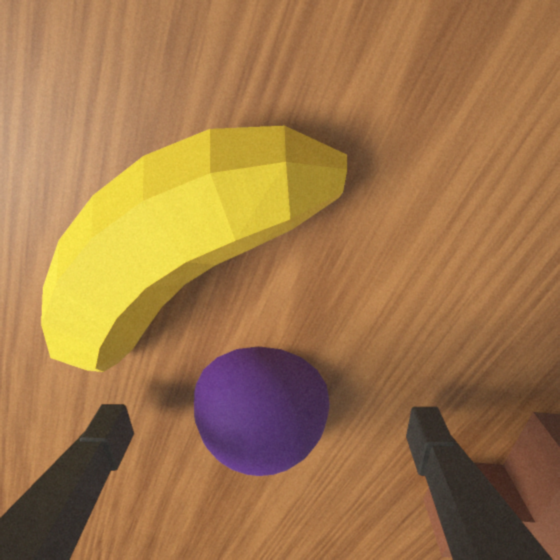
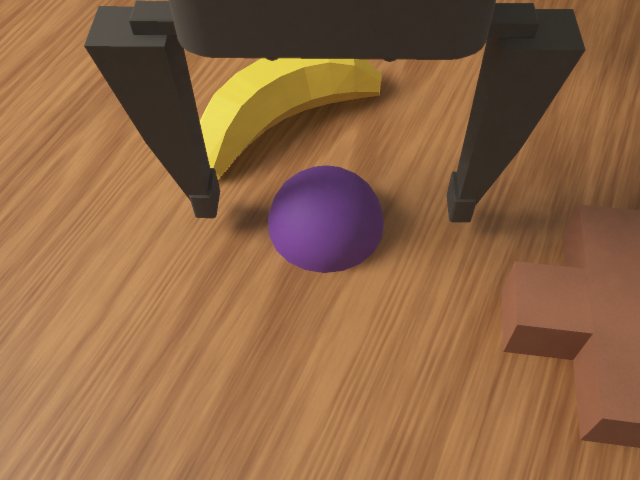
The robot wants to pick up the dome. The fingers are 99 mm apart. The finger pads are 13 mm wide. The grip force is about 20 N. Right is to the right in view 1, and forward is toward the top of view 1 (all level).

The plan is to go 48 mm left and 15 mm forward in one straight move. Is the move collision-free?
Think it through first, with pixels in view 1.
Path of the gripper's tip: (267, 420) to (126, 385)
Height above the table: 11 mm to 11 mm
After 33 mm, a finger hits the dome at (321, 415).
Answer: No
